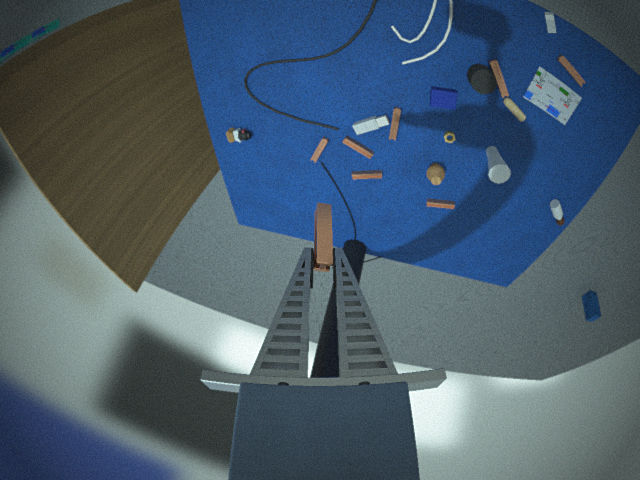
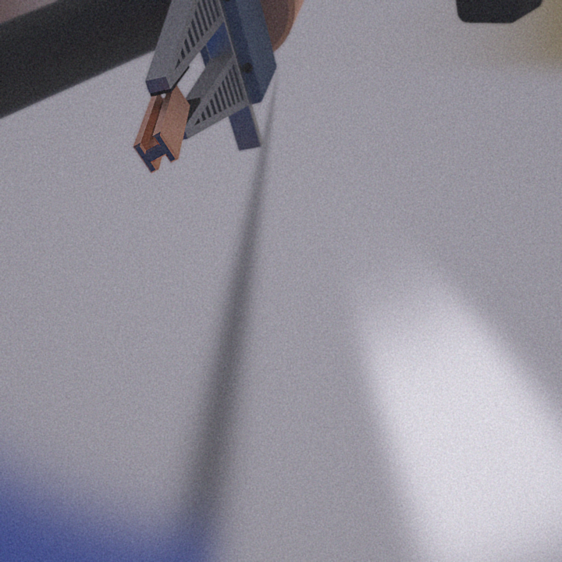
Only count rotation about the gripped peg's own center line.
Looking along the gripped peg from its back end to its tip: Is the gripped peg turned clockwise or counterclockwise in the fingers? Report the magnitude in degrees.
clockwise, 13.4 deg

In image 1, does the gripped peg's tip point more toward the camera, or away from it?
away

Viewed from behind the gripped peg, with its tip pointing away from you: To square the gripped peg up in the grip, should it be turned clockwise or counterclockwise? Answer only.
counterclockwise

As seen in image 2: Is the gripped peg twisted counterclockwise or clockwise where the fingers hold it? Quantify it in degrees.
counterclockwise, 13.4 deg
